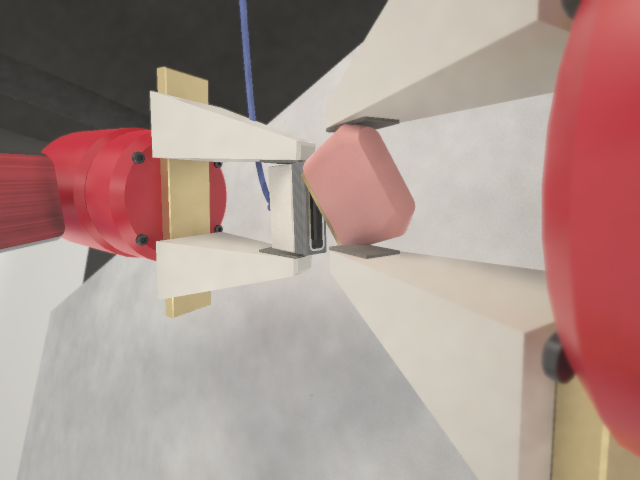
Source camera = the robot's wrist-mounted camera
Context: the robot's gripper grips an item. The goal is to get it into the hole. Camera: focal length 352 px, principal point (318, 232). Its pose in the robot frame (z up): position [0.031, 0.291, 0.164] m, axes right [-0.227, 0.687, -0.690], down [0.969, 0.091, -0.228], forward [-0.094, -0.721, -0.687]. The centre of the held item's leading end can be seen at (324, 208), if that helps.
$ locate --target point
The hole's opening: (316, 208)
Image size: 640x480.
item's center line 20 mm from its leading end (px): (354, 191)
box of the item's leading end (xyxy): [300, 169, 348, 247]
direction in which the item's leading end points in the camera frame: [-0.40, 0.18, 0.90]
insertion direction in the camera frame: [-0.62, -0.07, 0.78]
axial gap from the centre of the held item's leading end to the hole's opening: 4.7 mm
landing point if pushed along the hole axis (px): (316, 208)

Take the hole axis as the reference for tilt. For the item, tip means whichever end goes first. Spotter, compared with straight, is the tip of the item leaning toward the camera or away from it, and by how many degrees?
Away from the camera, 14°

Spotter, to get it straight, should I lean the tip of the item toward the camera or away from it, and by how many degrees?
Toward the camera, 14°

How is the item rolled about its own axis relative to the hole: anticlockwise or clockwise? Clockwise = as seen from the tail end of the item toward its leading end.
anticlockwise

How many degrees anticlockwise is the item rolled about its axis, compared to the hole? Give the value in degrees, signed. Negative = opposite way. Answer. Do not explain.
20

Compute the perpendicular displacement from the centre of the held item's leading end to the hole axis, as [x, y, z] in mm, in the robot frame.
[0.2, 0.0, -0.1]

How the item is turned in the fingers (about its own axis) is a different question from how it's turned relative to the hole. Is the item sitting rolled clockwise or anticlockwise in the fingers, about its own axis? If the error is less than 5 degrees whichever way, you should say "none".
anticlockwise

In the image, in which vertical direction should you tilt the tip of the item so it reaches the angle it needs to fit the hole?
Up

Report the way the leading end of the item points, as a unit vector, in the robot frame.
[0.18, -0.91, -0.38]
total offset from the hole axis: 0.2 mm
